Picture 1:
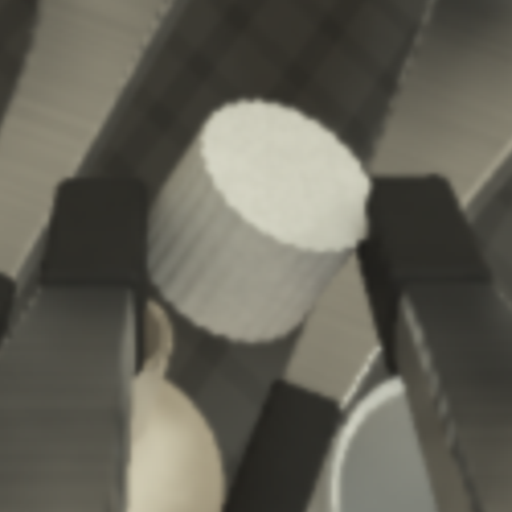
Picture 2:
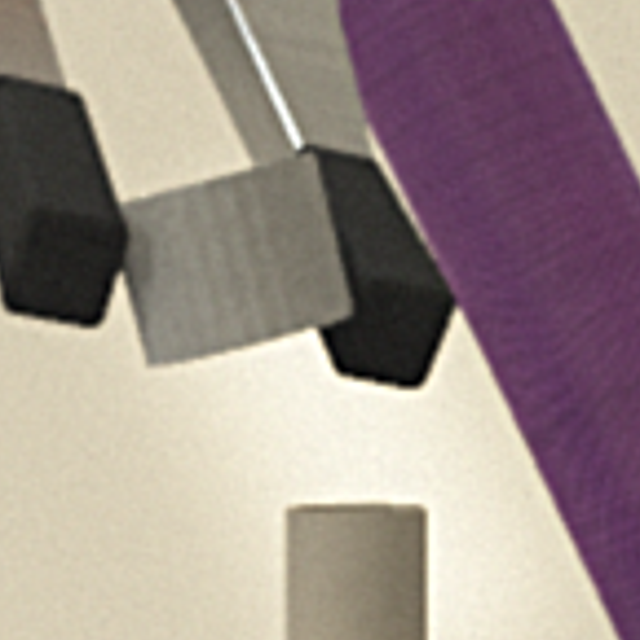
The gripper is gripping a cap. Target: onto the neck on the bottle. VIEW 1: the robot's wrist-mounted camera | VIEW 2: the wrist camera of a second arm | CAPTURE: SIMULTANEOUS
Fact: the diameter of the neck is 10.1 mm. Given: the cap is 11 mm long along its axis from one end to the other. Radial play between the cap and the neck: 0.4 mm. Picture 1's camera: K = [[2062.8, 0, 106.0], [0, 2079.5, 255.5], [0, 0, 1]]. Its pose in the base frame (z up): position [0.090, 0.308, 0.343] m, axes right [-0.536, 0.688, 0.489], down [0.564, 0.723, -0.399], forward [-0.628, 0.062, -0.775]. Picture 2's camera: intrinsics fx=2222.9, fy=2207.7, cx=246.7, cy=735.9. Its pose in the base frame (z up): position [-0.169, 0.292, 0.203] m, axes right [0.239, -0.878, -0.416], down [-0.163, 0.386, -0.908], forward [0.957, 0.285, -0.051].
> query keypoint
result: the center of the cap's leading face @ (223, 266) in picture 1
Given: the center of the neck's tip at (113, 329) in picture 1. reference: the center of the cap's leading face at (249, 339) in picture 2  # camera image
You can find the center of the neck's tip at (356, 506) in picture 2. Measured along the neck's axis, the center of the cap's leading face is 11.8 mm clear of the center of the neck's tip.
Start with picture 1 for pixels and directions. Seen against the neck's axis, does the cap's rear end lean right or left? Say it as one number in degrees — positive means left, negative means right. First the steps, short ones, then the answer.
Leading end at (223, 266)
10 mm back along its center line: (282, 185)
If it were straight, that would be at (249, 178)
The difference has a component of 33.2 px right
At about 13.23 px/mm, that's 33.2 / 13.23 = 2.5 mm
Its rear end leans asin(2.5 / 10) = 14° that way, so its leading end points left
=> -14

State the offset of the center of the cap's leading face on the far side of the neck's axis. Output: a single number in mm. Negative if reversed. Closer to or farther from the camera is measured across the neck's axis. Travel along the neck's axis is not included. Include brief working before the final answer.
Picture 1: leading end at (223, 266), neck at (113, 329)
Picture 2: leading end at (249, 339), neck at (356, 506)
Let g be the gap along the axis, d the offset away from picture 1's camera, and s the offset to the right in picture 1
s ≈ 7.3 mm
In picture 1 it looks 6.9 mm out along the axis: 0.66 g + 0.75 d - 0.02 s = 6.9
In picture 2 it looks 11.7 mm out along the axis: 1.0 g - 0.06 d - 0.01 s = 11.7
Solving: g = 11.7 mm, d = -0.9 mm
=> -0.9
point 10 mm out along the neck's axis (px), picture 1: (133, 249)
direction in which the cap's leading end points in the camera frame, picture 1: [-0.40, 0.62, 0.68]
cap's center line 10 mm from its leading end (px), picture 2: (212, 196)
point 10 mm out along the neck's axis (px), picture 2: (355, 363)
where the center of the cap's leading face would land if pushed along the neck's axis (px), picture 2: (251, 507)
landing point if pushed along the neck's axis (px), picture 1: (195, 360)

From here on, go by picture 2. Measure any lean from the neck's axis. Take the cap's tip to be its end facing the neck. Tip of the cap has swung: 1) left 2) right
2

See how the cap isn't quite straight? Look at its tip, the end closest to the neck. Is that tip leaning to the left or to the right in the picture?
Right
